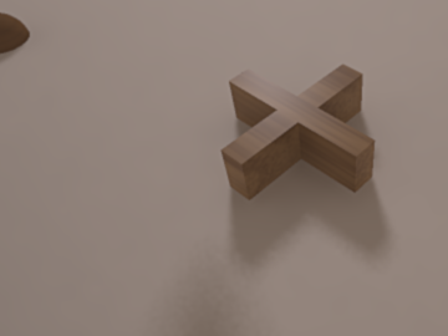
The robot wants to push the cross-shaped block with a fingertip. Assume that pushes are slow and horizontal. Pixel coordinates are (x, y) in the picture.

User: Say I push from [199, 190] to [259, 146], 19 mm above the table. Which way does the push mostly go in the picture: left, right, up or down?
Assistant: right

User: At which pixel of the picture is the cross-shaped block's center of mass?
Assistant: [299, 127]

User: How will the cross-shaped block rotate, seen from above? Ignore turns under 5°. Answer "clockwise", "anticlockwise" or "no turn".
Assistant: no turn
